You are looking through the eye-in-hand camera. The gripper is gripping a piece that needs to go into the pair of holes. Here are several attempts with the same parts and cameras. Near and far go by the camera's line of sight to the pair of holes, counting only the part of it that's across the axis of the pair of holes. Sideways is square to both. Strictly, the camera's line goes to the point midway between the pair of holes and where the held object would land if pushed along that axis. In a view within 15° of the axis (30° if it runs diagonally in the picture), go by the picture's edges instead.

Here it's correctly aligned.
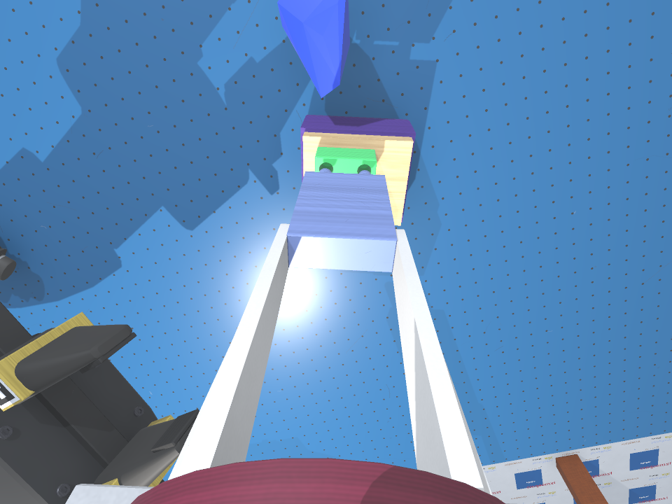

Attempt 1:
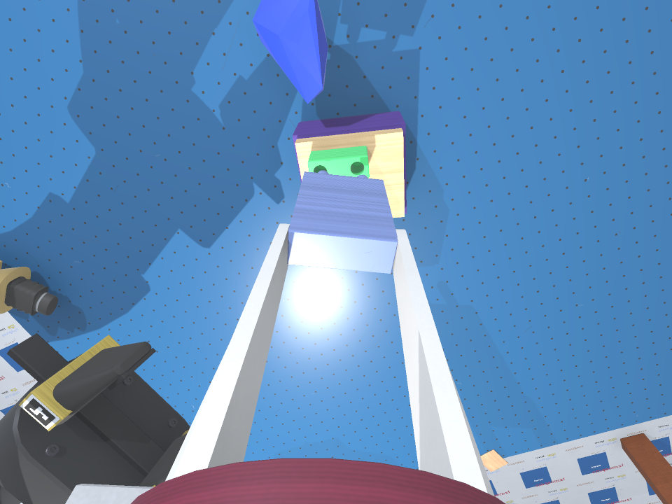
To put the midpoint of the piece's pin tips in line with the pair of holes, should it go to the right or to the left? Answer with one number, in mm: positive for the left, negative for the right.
2.6

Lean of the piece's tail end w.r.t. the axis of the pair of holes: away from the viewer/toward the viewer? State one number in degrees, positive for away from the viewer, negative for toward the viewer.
-1.8

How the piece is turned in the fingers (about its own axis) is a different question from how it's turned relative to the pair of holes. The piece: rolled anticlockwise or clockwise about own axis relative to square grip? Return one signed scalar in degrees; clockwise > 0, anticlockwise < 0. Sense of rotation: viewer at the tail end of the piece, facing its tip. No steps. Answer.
3.8

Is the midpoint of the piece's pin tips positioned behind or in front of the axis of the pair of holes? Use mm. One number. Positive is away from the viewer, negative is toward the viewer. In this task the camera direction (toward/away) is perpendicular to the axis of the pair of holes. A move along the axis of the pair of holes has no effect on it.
0.2

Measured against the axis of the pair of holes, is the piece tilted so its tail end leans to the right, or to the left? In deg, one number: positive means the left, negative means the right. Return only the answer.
-1.0
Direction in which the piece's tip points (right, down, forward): [0.01, -0.53, 0.85]
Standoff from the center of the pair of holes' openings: 11.6 mm

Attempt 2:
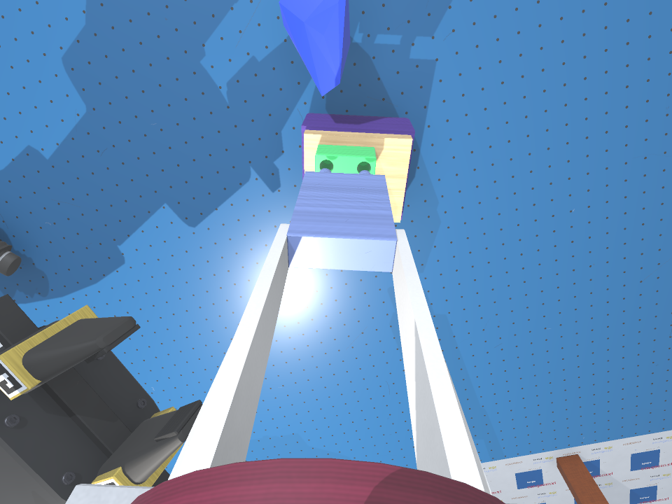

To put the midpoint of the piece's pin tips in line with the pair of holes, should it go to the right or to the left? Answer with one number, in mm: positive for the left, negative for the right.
0.1

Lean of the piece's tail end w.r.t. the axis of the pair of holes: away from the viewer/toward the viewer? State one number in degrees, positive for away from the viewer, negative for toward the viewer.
0.0

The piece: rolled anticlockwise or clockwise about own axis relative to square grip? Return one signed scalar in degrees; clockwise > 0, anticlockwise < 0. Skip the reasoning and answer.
0.0

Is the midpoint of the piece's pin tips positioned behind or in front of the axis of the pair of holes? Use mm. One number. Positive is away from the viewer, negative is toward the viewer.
0.2

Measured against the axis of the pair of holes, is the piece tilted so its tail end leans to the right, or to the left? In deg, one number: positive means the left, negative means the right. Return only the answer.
-0.3
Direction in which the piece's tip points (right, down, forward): [0.03, -0.56, 0.83]
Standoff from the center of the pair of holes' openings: 11.6 mm

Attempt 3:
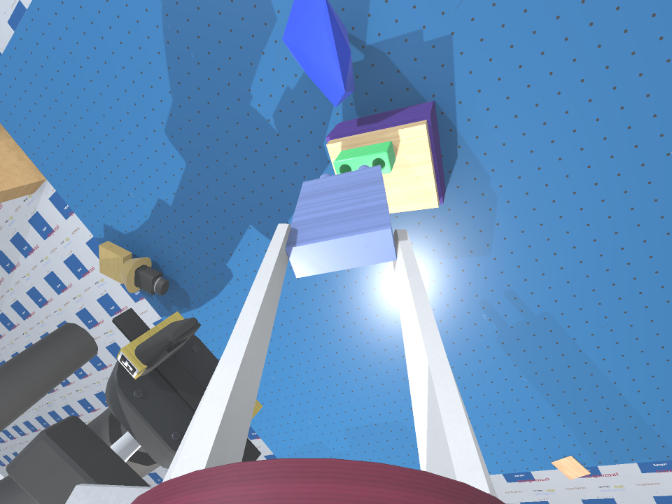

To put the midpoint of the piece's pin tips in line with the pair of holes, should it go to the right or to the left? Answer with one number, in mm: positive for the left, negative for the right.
-6.3

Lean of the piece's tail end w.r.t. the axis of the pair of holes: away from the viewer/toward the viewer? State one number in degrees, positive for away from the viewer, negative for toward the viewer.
-9.0

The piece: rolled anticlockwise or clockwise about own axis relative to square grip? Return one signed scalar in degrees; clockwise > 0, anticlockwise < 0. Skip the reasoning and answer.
-15.9

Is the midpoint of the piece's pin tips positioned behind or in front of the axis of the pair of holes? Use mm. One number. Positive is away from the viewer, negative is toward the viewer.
-4.5

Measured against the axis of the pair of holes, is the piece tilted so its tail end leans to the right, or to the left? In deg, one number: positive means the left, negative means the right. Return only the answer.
-10.5
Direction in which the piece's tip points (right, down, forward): [0.03, -0.56, 0.83]
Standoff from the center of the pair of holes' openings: 28.0 mm

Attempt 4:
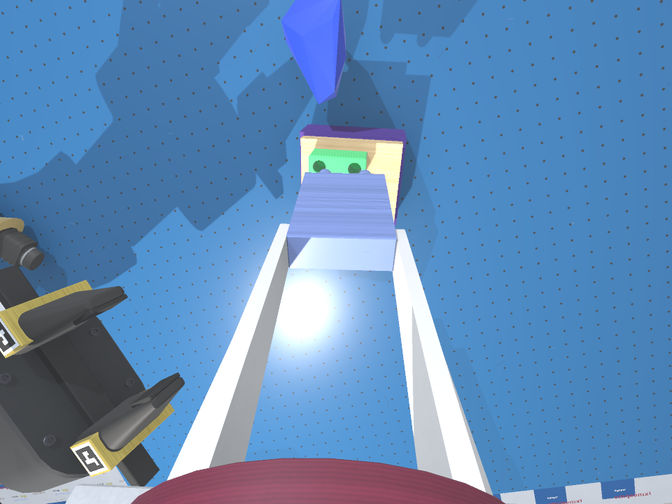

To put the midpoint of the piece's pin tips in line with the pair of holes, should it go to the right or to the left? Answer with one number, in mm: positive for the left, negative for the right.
6.0

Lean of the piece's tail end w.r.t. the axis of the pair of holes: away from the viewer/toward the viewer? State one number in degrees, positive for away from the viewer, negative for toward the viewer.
3.3

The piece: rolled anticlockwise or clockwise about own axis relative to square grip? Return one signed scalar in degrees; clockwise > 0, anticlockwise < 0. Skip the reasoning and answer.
-1.5

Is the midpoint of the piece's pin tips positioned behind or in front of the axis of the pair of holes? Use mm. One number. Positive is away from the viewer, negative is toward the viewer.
-4.9

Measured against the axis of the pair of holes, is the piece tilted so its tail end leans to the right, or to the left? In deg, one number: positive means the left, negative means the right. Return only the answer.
-6.0
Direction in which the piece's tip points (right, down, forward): [0.03, -0.56, 0.83]
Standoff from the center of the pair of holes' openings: 23.1 mm

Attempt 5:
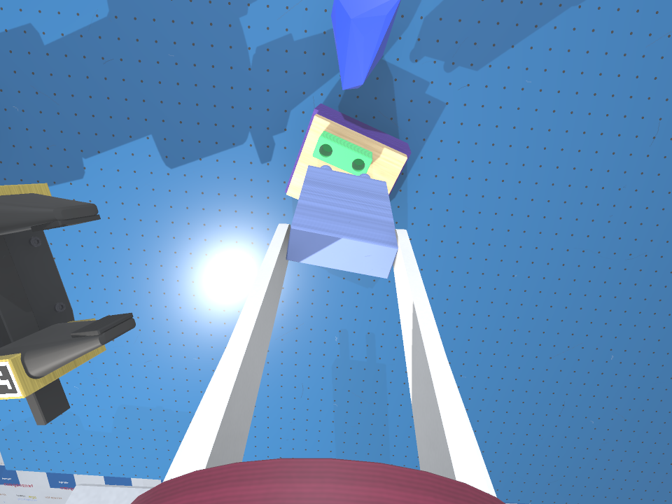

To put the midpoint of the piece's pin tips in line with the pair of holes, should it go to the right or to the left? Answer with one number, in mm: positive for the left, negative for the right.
3.9

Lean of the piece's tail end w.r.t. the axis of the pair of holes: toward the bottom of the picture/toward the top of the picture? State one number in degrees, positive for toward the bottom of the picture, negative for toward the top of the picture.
5.4

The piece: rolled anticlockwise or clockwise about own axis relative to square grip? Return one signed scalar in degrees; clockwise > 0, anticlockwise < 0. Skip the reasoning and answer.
9.7

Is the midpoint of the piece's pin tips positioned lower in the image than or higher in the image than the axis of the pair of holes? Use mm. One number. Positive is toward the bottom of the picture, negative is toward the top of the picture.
3.0

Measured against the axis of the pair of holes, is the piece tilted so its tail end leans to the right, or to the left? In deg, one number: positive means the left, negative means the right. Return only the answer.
-3.4
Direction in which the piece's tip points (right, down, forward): [0.03, -0.56, 0.83]

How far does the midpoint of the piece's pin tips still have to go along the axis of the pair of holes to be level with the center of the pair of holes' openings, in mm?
Can't tell exactly when looking along the axis: roughly 21 to 46 mm. A look from the side would settle it.

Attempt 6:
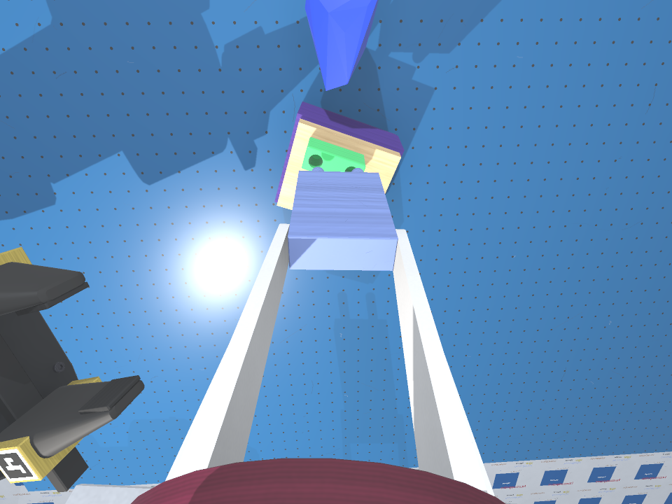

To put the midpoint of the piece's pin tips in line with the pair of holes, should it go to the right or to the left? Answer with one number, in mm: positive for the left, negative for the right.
2.5

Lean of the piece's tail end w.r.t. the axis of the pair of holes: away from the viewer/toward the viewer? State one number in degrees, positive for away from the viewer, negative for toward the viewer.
0.5

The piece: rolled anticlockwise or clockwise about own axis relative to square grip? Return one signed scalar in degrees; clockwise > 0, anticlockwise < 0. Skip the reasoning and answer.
0.0

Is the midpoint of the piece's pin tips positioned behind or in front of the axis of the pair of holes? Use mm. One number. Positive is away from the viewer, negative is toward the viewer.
-0.9

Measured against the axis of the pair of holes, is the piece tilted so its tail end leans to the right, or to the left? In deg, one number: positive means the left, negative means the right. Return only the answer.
-1.9
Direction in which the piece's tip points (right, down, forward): [-0.03, -0.57, 0.82]
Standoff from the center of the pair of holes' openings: 11.0 mm

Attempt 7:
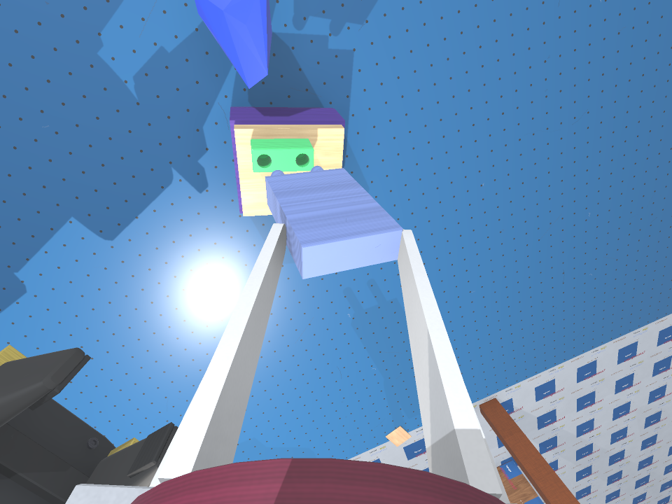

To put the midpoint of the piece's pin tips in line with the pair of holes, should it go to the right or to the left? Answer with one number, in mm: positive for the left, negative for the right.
5.1

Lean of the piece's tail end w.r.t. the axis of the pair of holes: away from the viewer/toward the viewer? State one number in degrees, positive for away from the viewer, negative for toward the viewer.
2.6

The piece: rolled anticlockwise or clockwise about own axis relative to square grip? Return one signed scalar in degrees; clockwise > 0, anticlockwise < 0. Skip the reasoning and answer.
0.3

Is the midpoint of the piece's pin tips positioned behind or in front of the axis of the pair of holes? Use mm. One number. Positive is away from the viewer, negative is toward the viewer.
2.5

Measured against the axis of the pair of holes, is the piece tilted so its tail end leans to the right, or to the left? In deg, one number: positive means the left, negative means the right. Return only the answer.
-7.8
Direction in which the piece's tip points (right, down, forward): [-0.36, -0.55, 0.75]
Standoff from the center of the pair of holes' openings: 17.6 mm
